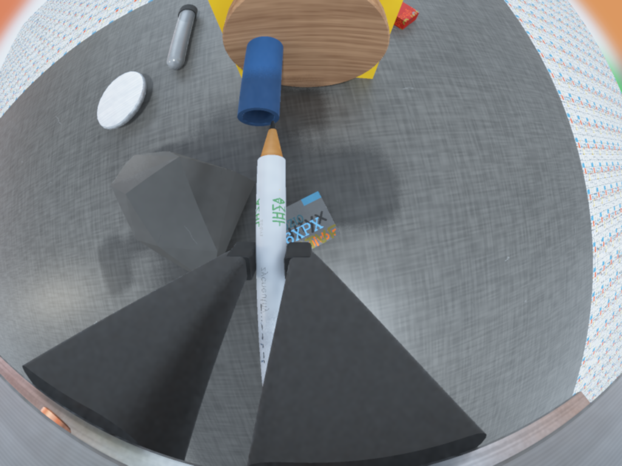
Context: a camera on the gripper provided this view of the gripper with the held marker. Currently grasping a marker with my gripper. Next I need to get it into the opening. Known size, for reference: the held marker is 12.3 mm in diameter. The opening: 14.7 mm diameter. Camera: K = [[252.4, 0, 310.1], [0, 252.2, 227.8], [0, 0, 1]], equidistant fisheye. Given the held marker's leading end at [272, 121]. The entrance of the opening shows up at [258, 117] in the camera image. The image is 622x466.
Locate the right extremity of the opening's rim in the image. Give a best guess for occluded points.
[273, 118]
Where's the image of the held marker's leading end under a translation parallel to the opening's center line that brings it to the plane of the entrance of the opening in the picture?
[272, 119]
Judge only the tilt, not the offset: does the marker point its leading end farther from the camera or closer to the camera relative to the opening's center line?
Farther
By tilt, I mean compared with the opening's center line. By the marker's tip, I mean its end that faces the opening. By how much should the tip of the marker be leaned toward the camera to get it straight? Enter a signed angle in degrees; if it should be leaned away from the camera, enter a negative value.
7.9°
